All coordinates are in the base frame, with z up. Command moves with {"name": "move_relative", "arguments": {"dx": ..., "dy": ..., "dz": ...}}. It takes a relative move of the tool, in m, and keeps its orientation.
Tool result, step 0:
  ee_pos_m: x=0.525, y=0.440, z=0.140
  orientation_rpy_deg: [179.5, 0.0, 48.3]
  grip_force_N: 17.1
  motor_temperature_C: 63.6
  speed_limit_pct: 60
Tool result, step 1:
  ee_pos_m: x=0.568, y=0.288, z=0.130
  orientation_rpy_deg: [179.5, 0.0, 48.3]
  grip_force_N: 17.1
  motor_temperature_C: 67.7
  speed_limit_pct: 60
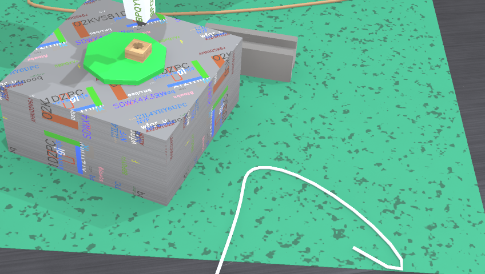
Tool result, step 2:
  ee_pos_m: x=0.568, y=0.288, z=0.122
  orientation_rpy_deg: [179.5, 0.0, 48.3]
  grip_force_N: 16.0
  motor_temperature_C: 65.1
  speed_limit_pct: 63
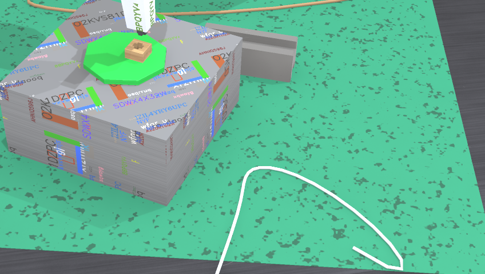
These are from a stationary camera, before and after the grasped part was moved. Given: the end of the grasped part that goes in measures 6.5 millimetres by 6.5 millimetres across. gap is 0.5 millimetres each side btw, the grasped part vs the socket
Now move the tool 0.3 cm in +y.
{"name": "move_relative", "arguments": {"dx": 0.000, "dy": 0.003, "dz": 0.000}}
